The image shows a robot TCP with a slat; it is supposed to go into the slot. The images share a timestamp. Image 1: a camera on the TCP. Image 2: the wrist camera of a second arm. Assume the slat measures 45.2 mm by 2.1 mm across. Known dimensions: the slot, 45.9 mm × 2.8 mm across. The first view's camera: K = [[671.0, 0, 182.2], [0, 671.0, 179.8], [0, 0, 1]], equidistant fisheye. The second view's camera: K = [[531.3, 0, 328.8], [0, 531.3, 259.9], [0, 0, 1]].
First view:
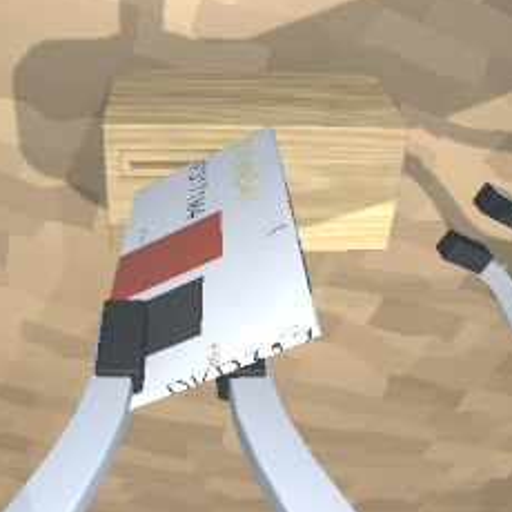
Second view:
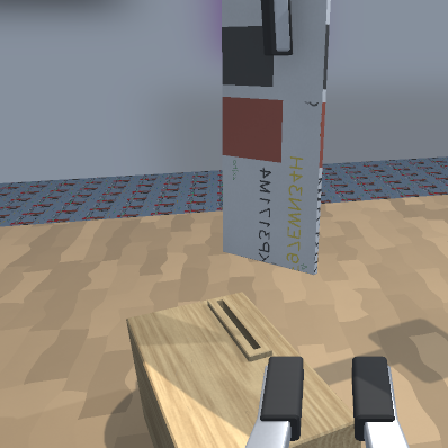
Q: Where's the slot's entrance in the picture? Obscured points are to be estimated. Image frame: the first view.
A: (198, 165)

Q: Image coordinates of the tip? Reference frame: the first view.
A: (203, 160)

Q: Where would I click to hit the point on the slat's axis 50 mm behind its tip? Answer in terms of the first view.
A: (200, 245)

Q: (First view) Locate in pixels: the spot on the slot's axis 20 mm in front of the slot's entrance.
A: (199, 197)

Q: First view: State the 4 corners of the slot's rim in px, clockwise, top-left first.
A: (129, 161), (266, 162), (266, 169), (129, 168)

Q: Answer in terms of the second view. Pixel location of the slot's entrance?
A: (236, 322)

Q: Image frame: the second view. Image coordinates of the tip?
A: (267, 262)

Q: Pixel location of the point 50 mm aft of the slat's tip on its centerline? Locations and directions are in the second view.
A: (270, 131)

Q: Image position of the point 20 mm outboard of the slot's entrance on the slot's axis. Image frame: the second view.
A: (232, 276)

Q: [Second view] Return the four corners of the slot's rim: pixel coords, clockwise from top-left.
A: (216, 301), (222, 299), (261, 347), (253, 349)

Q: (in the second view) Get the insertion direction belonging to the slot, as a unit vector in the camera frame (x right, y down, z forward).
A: [0.02, 0.93, 0.37]

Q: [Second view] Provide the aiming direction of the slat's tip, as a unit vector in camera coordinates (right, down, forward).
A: [-0.05, 0.96, 0.29]

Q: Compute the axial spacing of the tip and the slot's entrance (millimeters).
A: 23 mm

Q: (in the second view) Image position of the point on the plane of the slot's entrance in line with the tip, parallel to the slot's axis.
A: (271, 314)

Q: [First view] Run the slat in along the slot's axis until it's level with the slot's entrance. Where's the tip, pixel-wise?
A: (201, 126)

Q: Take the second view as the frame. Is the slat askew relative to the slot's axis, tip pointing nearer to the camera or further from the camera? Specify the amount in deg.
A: nearer, 4°

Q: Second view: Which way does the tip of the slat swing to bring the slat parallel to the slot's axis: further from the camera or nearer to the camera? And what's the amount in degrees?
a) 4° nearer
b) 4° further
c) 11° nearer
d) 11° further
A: b

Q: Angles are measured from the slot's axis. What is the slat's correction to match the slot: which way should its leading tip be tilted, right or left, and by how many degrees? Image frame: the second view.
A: Right, 5 degrees

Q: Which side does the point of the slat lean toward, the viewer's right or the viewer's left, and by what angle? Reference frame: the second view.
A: The viewer's left, 5°

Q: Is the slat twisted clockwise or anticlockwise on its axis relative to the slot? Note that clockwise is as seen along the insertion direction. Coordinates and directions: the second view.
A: anticlockwise

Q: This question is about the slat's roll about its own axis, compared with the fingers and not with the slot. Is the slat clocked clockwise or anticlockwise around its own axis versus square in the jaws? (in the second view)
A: anticlockwise

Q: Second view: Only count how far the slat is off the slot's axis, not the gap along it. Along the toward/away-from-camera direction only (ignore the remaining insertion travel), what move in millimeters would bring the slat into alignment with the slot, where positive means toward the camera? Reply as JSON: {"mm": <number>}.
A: {"mm": 4}

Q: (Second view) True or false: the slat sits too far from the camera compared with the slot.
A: True

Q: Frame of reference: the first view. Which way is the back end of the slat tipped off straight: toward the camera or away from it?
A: The back end is tipped toward the camera.

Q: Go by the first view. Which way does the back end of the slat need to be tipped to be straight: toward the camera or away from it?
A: The back end needs to be tipped away from the camera.

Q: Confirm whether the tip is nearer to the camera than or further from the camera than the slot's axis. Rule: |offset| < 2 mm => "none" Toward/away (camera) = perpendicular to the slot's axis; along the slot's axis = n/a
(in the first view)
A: nearer
